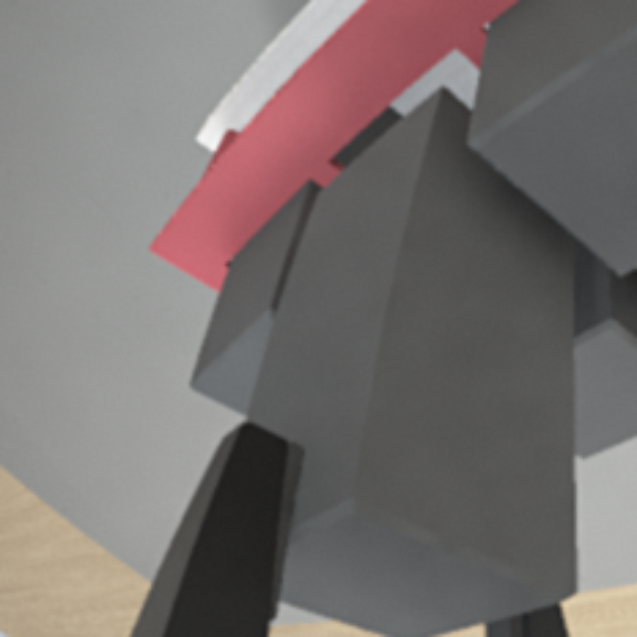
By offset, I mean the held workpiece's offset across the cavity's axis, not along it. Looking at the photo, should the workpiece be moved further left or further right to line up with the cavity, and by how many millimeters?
Further right, 0.8 mm
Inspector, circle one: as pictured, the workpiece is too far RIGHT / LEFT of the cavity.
Left
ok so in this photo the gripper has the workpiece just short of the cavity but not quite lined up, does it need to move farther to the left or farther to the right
farther to the right
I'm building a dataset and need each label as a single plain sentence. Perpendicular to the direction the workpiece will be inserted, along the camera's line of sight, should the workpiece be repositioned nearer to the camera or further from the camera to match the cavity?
It should be repositioned nearer to the camera.
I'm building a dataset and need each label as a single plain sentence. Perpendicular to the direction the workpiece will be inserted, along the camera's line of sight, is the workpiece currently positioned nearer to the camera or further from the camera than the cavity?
It is positioned further from the camera.
